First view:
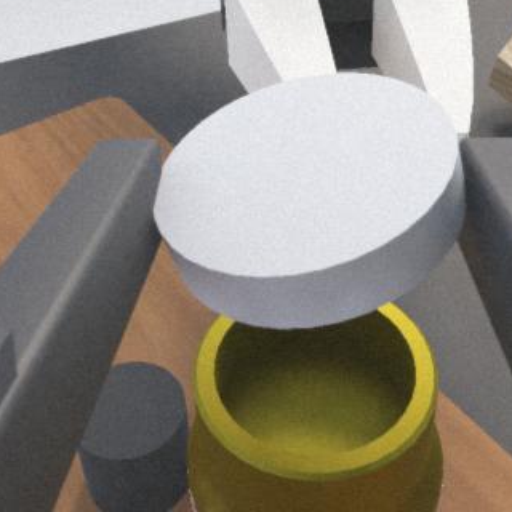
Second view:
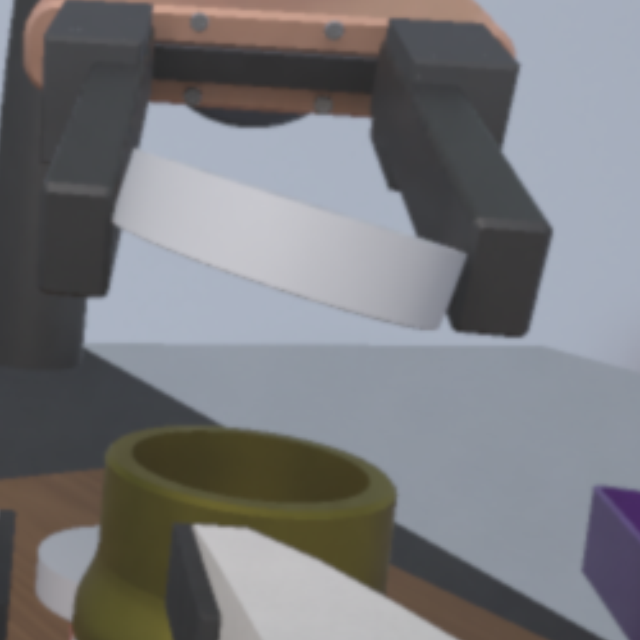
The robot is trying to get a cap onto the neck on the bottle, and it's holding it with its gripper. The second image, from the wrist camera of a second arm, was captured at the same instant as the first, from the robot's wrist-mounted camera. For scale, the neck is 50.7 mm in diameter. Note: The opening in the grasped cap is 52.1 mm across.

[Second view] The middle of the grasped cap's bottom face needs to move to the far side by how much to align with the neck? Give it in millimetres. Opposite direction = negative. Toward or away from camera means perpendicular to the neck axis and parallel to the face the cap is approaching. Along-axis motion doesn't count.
7

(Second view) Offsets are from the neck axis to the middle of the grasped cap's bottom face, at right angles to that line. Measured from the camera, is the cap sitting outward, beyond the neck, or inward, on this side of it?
Inward

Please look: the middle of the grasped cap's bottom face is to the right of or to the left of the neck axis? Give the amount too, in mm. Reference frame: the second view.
0 mm

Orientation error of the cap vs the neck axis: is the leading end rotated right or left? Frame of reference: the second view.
left

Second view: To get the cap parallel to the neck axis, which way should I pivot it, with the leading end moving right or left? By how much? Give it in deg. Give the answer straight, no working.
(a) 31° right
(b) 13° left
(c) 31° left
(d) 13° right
d
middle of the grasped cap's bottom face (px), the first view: (315, 212)
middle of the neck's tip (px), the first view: (314, 364)
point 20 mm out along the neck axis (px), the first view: (314, 297)
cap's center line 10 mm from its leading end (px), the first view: (303, 172)
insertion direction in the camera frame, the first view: [0.03, 0.82, 0.58]
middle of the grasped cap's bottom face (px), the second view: (270, 271)
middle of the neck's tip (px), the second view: (248, 463)
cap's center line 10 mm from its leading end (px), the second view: (290, 214)
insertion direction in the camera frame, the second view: [-0.07, 0.99, 0.13]
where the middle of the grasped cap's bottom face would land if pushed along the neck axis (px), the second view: (249, 475)
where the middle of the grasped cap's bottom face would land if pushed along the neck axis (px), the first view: (315, 336)
